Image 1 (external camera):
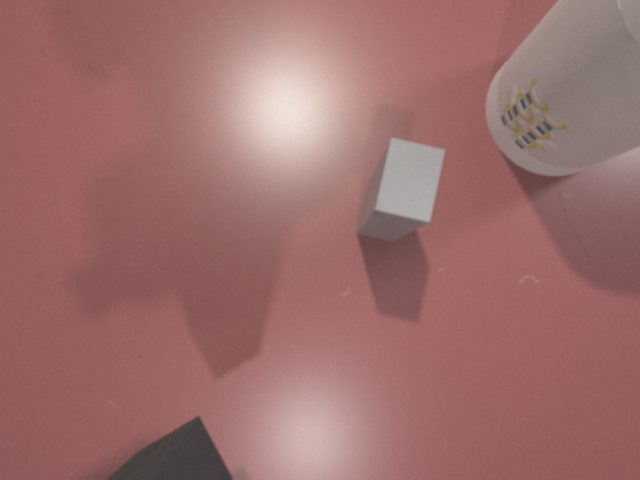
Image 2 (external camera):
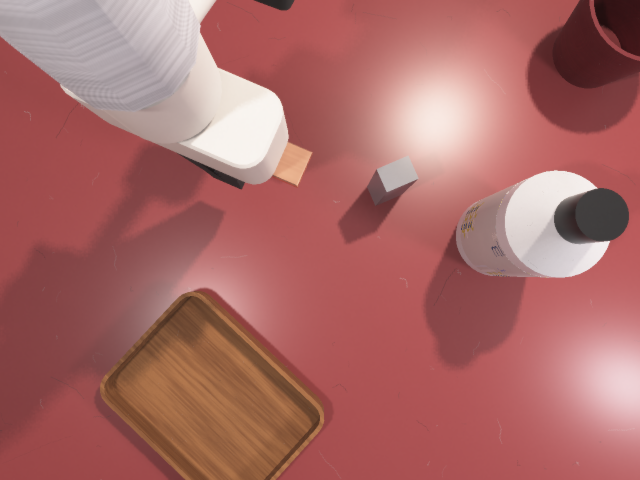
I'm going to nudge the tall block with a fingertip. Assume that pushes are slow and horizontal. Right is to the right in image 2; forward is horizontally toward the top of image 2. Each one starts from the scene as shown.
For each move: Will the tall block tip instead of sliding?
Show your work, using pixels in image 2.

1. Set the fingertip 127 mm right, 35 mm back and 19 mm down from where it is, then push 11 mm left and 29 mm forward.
Center of mass: (390, 183)
Path: (409, 221) to (393, 183)
The push is 50 mm up, and the edge of the base is 9 mm past the center of mass.
Tipping takes table friction over about 0.2, and most tables have more.
Answer: Yes.

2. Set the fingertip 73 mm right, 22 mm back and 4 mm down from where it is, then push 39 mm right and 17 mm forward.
Center of mass: (390, 183)
Path: (336, 201) to (392, 177)
The push is 65 mm up, and the edge of the base is 12 mm past the center of mass.
Tipping takes table friction over about 0.2, and most tables have more.
Answer: Yes.
